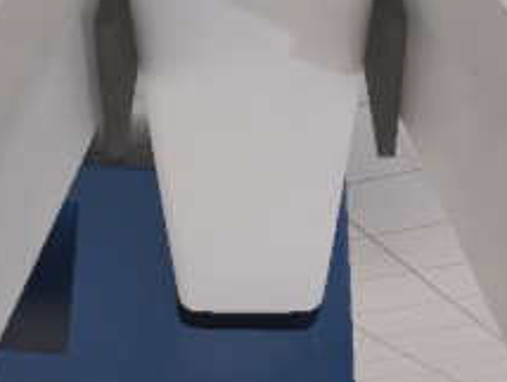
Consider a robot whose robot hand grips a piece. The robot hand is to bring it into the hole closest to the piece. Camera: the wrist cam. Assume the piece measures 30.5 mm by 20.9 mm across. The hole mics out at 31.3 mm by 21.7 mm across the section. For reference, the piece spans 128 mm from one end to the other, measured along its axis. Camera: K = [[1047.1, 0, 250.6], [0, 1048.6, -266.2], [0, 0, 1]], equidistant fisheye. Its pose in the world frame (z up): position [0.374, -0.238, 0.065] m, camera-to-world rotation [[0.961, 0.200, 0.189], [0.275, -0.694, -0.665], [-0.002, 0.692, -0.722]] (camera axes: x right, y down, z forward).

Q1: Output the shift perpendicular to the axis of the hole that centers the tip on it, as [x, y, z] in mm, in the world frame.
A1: [-0.2, 0.0, 1.5]

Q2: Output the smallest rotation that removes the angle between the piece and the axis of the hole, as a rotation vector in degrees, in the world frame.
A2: [3, 1, -3]

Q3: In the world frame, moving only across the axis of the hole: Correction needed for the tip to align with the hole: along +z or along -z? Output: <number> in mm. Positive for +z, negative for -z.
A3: 1.5

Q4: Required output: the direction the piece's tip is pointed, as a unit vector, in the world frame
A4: [0.27, -0.96, 0.06]

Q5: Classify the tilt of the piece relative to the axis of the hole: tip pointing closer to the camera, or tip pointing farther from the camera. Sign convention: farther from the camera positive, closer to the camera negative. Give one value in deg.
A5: -3

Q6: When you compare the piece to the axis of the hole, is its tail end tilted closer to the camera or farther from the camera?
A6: farther

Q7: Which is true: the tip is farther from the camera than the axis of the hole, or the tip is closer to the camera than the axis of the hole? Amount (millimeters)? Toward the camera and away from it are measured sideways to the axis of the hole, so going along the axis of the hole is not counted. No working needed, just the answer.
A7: farther, 1.5 mm

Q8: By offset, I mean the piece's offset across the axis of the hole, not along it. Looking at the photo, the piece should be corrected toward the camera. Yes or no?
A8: Yes

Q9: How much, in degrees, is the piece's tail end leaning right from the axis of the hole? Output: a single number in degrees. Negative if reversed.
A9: -4

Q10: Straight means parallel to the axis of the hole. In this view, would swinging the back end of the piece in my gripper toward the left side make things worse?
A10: Yes
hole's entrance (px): (248, 284)
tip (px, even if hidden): (251, 268)
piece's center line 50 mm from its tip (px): (251, 170)
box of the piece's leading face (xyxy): [182, 227, 320, 308]
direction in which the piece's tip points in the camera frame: [0.00, 0.76, 0.65]
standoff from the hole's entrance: 8.1 mm
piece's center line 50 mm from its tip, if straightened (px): (266, 186)
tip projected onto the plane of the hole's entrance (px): (249, 278)
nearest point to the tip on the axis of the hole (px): (250, 274)
